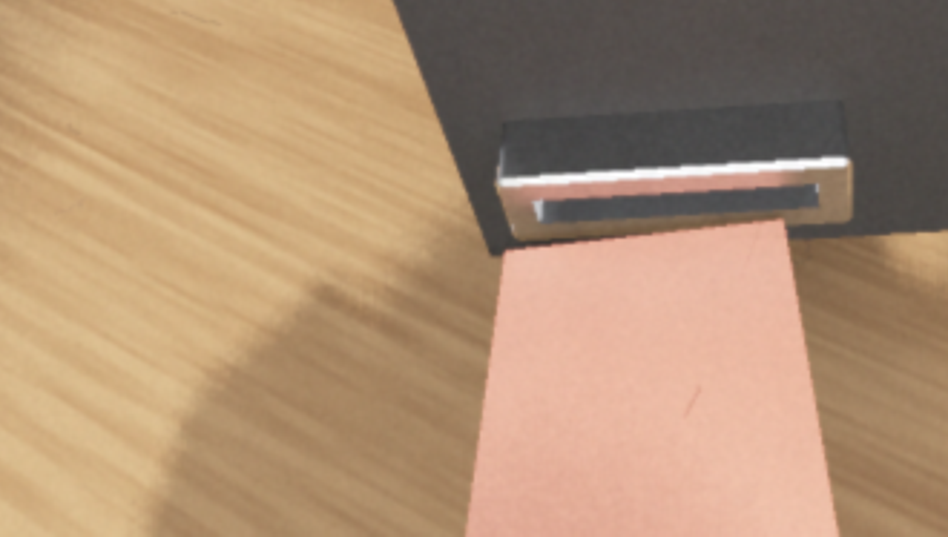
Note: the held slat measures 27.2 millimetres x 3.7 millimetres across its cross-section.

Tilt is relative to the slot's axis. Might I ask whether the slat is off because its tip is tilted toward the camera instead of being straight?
No

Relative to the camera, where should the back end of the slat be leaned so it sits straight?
Away from the camera

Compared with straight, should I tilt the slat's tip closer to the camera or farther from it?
Closer to the camera.

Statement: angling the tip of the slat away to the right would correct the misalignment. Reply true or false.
true

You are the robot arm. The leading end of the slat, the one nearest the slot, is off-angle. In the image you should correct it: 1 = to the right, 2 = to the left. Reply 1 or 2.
1

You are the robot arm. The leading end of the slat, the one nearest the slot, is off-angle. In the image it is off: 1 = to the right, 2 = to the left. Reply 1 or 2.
2

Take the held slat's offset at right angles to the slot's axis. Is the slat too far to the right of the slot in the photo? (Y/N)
N

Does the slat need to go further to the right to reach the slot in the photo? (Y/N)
Y

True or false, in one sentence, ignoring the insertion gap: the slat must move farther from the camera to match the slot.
False, it must not move farther from the camera.
